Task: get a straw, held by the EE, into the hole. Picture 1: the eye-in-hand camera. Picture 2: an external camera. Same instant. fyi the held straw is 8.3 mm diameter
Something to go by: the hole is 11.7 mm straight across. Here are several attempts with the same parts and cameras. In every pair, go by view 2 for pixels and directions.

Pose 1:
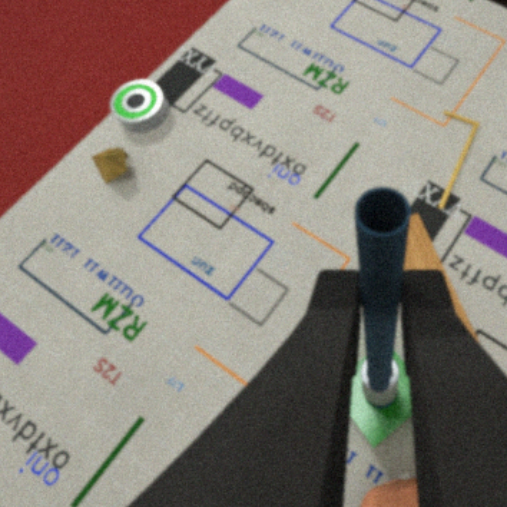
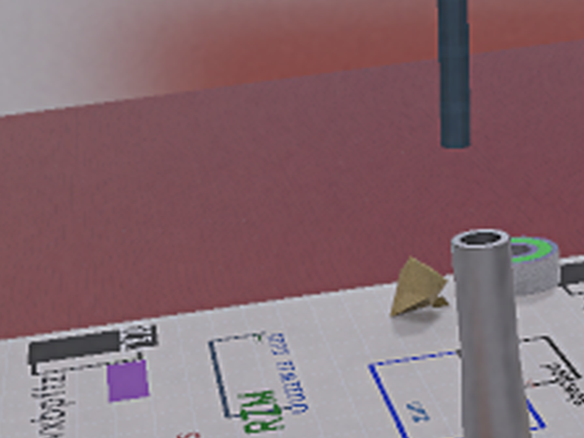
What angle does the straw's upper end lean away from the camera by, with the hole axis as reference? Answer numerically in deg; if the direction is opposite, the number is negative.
3
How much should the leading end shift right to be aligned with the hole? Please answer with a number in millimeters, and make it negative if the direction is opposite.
4.6
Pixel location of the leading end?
(455, 145)
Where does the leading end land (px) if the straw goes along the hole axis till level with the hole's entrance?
(464, 244)

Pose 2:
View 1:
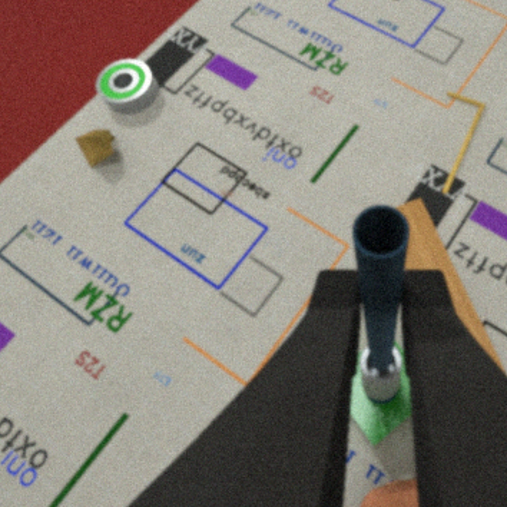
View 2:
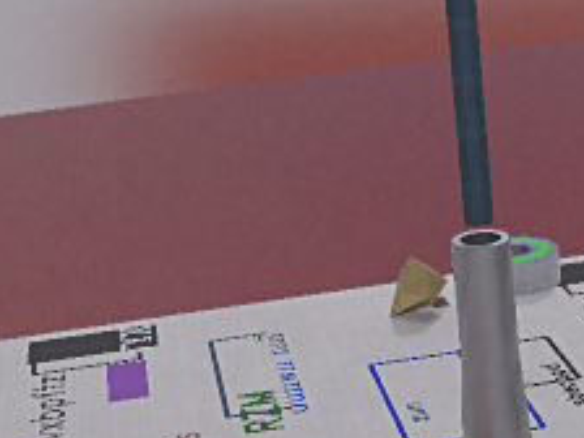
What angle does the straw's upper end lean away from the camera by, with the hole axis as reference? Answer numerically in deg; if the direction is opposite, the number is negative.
0
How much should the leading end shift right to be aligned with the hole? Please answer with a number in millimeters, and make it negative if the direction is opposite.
0.0
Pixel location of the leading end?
(479, 221)
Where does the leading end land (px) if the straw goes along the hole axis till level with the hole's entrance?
(480, 238)

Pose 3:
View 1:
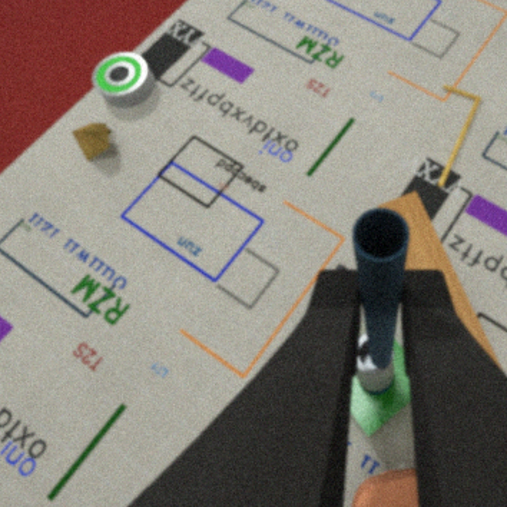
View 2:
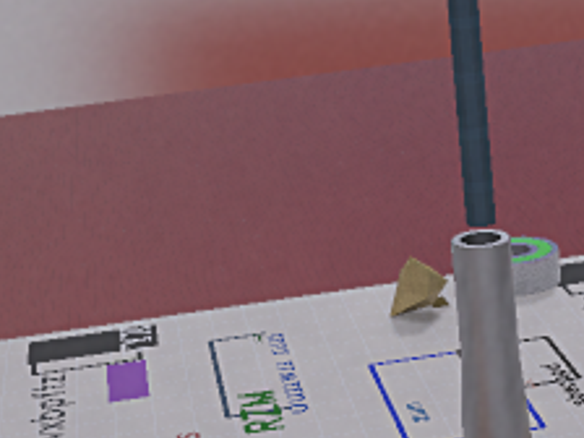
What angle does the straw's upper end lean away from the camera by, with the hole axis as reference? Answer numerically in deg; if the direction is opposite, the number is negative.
0
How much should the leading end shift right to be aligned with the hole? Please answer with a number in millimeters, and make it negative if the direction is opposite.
-0.5
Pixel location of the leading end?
(481, 222)
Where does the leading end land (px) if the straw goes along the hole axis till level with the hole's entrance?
(482, 242)

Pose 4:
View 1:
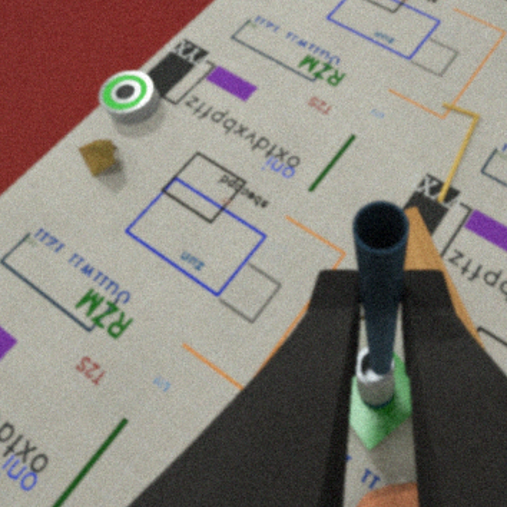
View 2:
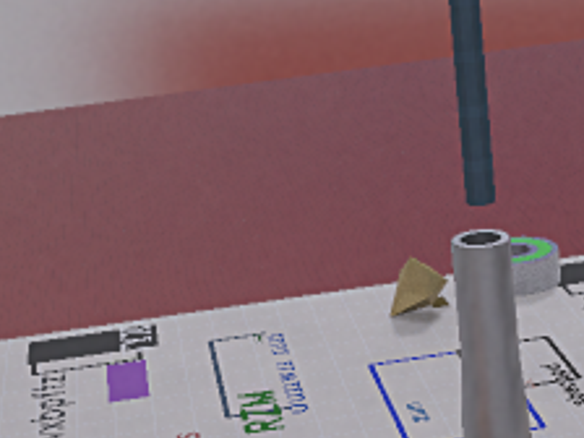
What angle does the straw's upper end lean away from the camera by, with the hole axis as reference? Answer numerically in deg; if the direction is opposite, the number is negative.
0
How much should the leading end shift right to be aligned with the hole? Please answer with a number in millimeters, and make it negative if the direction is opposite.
-1.0
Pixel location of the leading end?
(480, 201)
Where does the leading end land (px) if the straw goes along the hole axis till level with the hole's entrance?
(484, 241)

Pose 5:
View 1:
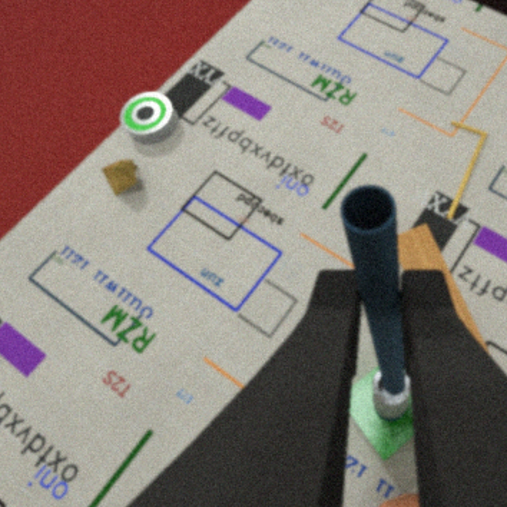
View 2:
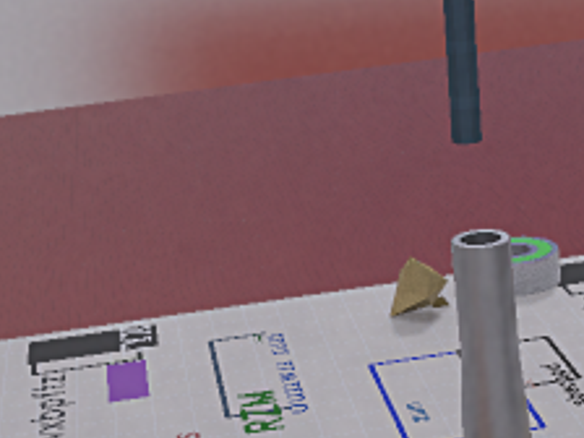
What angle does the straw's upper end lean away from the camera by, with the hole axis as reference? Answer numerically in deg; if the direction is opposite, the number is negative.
5
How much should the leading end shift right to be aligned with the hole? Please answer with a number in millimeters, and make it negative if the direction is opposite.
1.5
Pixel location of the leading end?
(467, 141)
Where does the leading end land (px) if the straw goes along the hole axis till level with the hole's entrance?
(475, 241)
